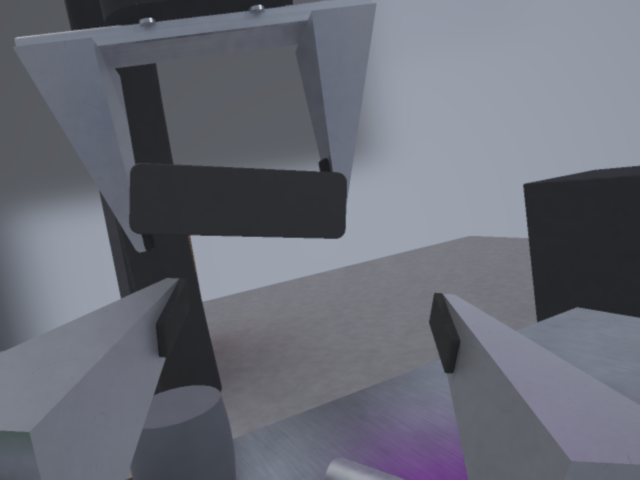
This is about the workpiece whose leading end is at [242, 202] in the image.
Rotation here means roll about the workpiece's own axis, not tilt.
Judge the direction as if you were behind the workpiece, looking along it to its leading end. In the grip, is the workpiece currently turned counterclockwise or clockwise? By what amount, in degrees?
Counterclockwise, 12.4°
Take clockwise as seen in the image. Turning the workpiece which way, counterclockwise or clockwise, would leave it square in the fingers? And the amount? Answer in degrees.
Counterclockwise, 12.4°
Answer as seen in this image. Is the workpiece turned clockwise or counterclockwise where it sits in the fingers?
Clockwise
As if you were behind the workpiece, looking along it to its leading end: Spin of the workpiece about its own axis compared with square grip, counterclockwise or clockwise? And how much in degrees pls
Counterclockwise, 12.4°
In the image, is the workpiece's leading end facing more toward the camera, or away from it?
Toward
